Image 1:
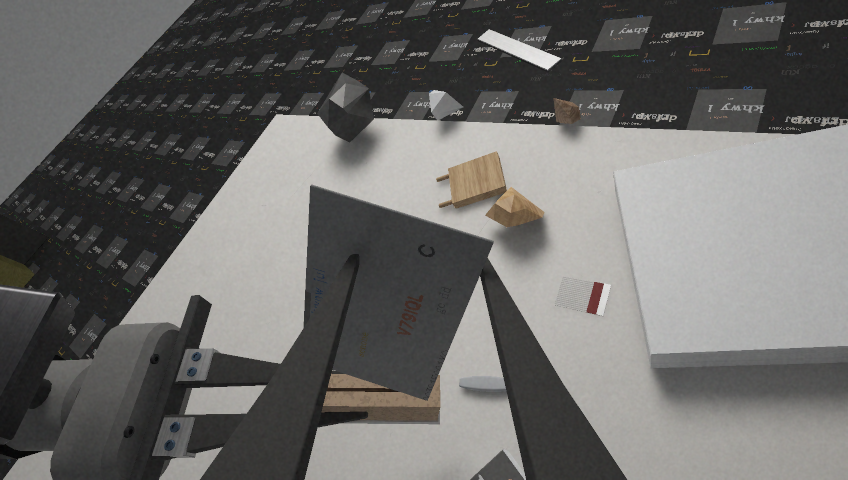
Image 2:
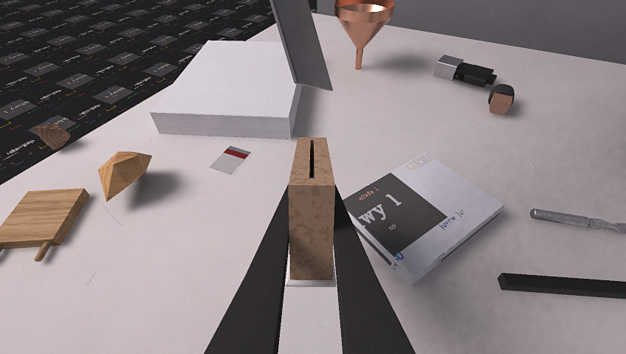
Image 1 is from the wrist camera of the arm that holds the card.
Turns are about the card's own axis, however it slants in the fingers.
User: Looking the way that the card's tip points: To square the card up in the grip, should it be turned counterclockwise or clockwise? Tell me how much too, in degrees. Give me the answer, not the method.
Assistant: counterclockwise, 13°
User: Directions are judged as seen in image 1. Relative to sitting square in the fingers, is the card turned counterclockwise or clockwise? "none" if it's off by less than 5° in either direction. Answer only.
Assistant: clockwise
